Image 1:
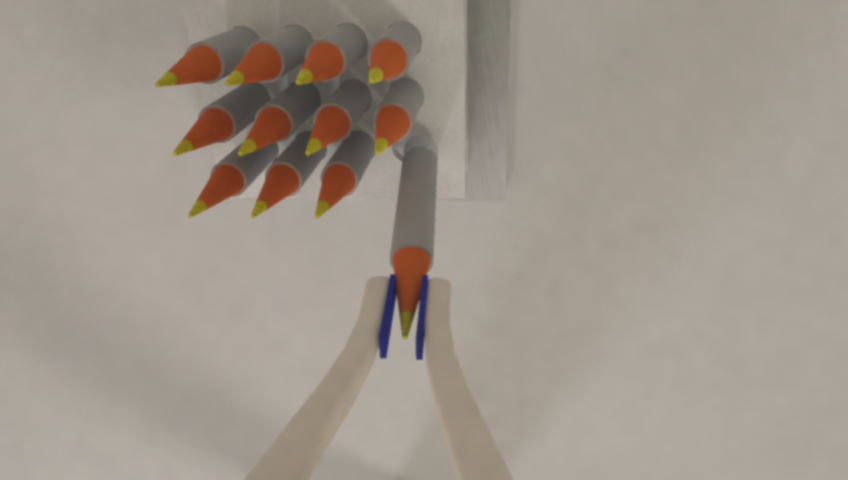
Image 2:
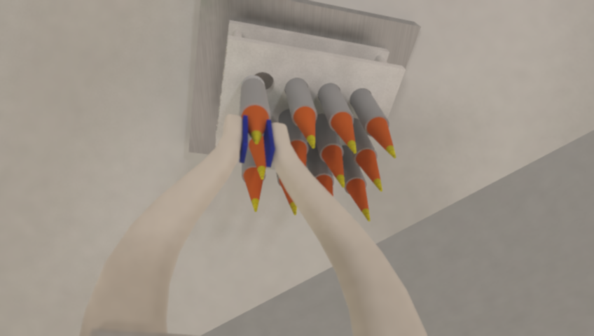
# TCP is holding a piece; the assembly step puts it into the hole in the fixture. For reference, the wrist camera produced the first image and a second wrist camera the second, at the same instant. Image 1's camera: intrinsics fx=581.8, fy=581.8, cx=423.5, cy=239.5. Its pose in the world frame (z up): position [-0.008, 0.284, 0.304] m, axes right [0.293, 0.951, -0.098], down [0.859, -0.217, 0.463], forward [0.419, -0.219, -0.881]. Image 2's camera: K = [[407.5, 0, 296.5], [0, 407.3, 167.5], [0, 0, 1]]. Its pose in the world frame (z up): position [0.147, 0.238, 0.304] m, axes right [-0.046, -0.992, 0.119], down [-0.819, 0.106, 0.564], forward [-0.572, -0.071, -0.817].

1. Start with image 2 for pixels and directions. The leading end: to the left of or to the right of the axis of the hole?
left
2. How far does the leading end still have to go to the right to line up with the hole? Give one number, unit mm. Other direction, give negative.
5.4
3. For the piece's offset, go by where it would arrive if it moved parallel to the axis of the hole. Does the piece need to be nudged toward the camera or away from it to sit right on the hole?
Away from it
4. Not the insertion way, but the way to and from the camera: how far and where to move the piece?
0.7 mm farther from the camera
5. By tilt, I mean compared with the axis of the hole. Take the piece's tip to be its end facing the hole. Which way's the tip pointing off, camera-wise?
Away from the camera.
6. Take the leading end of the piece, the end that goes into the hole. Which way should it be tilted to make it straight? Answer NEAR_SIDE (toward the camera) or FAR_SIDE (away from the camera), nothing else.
NEAR_SIDE
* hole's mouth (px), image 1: [408, 146]
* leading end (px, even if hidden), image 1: [421, 148]
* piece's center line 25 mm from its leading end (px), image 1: [418, 185]
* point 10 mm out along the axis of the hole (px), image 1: [405, 155]
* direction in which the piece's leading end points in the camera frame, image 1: [0.04, -0.63, 0.77]
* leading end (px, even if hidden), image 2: [253, 86]
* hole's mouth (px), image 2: [262, 83]
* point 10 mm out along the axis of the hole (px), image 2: [263, 90]
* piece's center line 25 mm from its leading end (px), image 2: [253, 96]
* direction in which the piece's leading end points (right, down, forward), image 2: [-0.11, -0.38, 0.92]
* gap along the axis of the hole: 4.8 mm
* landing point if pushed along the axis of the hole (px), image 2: [252, 83]
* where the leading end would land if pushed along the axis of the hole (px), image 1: [422, 144]
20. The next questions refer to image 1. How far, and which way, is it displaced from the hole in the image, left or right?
4.8 mm right
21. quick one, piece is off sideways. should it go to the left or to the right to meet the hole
to the left
